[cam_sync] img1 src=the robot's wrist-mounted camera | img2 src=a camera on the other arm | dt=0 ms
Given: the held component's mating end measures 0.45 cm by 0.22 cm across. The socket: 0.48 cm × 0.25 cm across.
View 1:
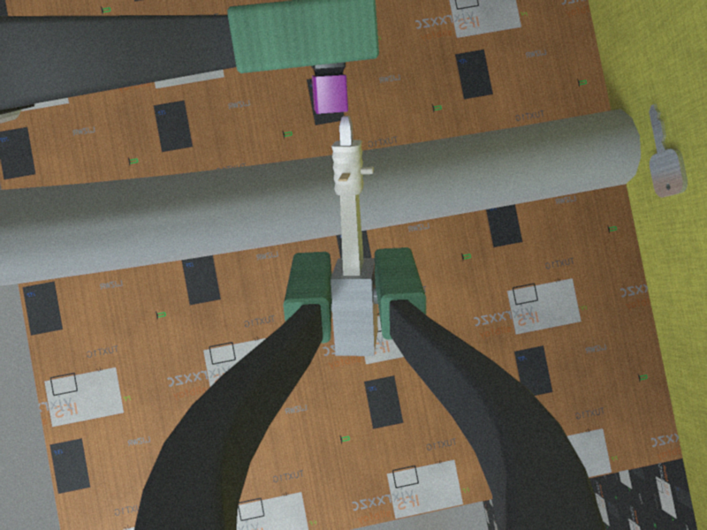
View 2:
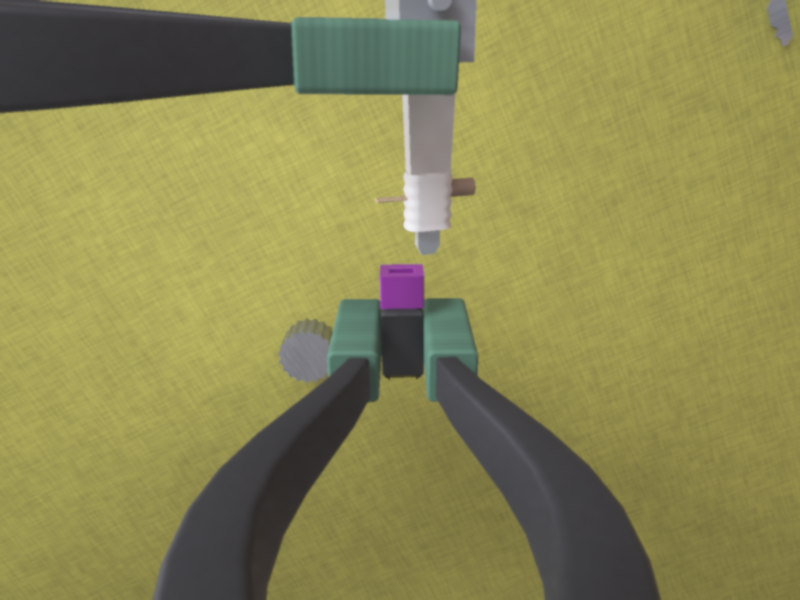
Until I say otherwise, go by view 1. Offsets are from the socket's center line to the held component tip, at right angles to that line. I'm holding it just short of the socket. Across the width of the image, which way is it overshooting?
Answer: To the right.
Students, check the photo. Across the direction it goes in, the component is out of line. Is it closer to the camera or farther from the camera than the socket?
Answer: Farther
